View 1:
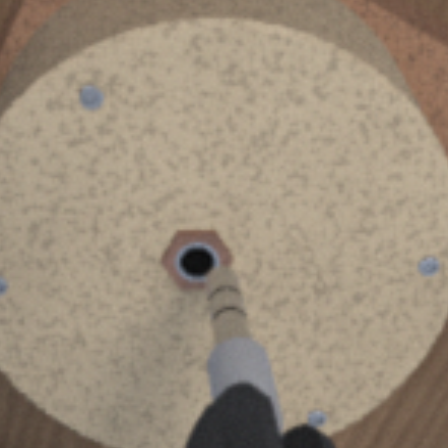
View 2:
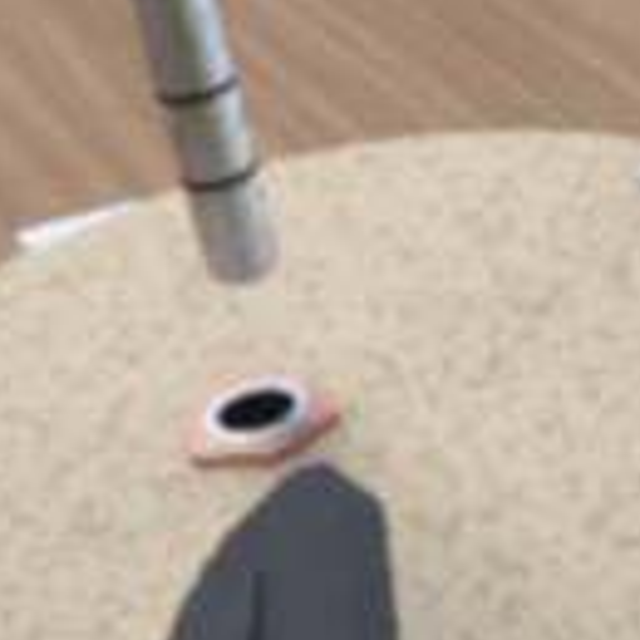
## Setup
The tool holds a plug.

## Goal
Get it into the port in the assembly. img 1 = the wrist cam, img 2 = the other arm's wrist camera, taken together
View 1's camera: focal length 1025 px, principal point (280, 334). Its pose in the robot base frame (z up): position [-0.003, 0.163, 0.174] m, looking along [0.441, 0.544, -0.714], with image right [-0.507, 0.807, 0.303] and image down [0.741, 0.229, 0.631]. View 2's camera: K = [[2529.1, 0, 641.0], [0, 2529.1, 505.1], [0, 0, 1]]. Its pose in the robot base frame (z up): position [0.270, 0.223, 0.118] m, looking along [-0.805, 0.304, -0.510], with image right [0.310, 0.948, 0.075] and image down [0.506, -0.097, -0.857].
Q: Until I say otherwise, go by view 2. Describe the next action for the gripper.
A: Tilt the plug's rear end 4° nearer to the camera, pivoting on its tip. Move the plug 2 mm to the left and 4 mm nearer to the camera. Then slide it straight in.
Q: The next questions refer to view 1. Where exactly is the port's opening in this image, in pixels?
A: (197, 262)
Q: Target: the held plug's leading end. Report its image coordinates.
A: (221, 278)
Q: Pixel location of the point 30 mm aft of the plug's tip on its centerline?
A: (237, 364)
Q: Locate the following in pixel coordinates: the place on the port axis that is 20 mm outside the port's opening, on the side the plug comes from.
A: (200, 316)
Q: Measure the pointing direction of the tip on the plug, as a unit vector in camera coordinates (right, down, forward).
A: [-0.14, -0.52, 0.84]
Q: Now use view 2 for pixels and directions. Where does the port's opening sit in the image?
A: (255, 410)
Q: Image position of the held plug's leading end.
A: (246, 274)
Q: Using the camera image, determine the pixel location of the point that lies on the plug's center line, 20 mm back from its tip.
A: (185, 49)
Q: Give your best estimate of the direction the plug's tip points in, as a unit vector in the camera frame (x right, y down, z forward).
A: [0.16, 0.84, 0.51]
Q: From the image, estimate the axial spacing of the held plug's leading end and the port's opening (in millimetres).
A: 10 mm
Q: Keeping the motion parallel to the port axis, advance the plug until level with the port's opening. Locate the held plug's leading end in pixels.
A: (276, 378)
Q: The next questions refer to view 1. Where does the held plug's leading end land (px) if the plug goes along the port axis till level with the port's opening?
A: (218, 251)
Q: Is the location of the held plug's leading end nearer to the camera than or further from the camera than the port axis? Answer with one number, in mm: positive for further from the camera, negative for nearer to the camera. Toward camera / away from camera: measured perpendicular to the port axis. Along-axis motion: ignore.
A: -2
